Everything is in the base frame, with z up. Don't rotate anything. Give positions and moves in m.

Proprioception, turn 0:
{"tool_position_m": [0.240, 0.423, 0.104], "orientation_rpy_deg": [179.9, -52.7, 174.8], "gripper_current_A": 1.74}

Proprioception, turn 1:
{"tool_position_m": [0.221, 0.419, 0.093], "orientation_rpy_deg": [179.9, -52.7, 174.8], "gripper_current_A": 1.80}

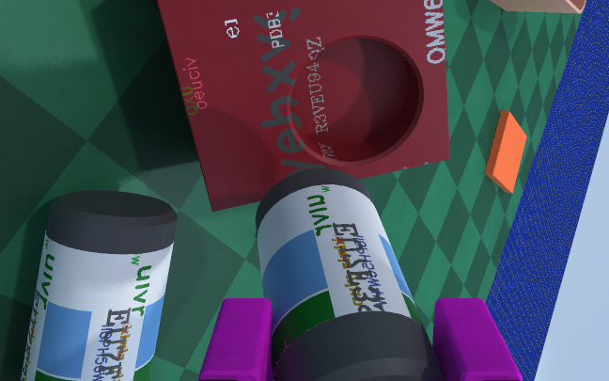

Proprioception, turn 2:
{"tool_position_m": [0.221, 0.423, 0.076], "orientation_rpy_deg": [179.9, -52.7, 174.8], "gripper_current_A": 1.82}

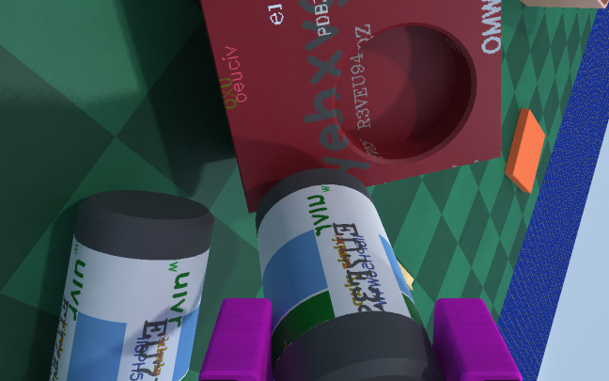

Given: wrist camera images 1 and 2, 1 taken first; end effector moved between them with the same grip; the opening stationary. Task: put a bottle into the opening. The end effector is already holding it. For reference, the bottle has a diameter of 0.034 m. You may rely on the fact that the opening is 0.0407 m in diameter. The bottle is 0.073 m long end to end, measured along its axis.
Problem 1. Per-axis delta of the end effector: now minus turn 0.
[-0.019, 0.000, -0.028]

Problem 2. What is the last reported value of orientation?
[179.9, -52.7, 174.8]
